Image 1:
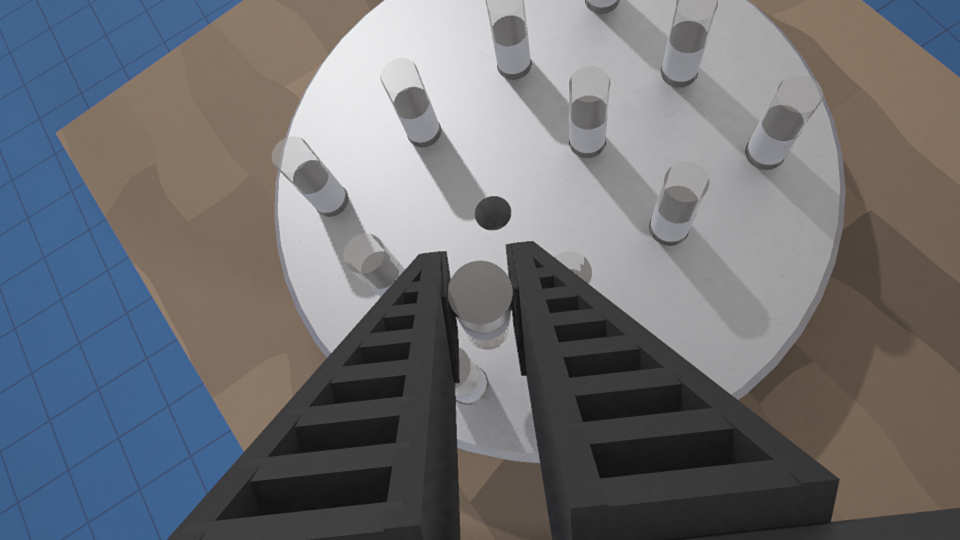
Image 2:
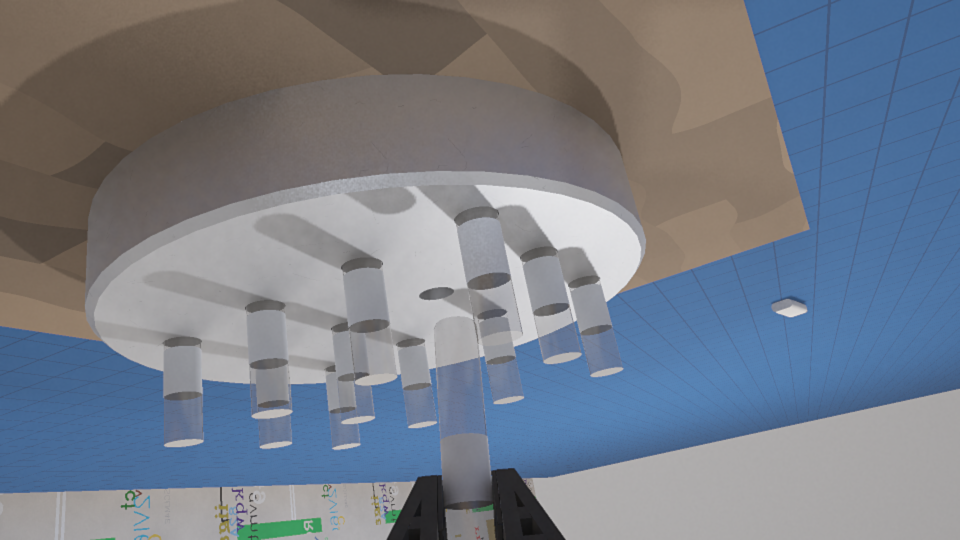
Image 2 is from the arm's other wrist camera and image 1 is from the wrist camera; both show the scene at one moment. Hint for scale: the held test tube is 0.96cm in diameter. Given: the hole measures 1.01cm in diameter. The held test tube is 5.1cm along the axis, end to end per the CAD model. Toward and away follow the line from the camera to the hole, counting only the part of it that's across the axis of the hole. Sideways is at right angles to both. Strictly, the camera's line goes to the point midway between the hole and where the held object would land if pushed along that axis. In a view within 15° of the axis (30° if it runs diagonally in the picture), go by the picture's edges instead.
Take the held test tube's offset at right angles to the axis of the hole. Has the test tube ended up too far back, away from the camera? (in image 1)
No
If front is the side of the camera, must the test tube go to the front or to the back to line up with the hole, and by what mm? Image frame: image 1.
To the back, 34.3 mm.
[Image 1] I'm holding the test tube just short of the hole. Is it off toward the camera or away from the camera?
It's off toward the camera.
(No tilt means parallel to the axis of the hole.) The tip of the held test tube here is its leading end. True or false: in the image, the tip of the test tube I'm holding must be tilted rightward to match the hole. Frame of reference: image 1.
True
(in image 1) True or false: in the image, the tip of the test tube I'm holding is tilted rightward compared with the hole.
False
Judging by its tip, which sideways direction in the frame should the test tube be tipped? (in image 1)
Right
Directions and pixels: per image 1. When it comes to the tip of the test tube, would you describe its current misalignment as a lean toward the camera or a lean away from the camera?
Away
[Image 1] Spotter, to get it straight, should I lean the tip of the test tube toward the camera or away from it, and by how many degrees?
Toward the camera, 8°
